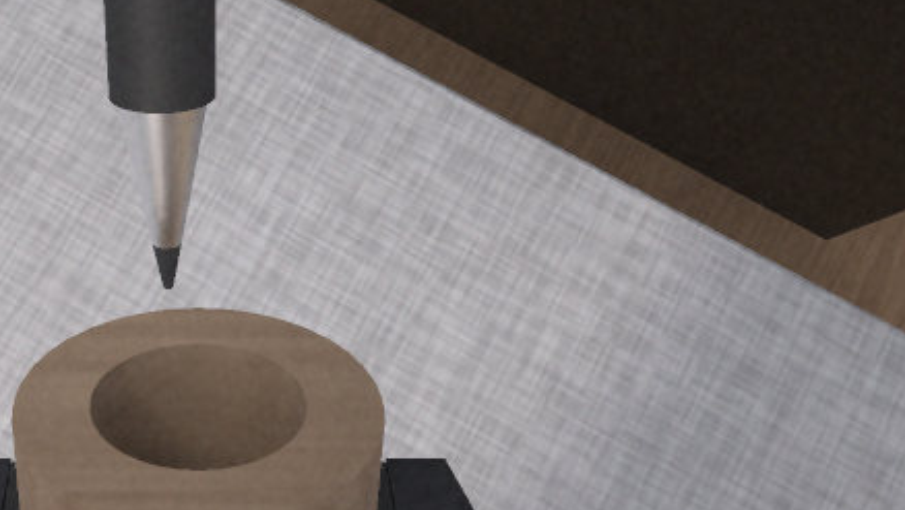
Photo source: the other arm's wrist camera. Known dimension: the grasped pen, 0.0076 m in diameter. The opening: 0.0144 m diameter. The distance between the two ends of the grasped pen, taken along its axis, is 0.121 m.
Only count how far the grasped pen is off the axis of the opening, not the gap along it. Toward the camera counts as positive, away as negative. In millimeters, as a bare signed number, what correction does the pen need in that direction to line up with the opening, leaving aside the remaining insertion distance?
14.0
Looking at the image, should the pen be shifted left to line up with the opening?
No
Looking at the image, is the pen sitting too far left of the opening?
Yes
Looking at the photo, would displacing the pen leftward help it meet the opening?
No
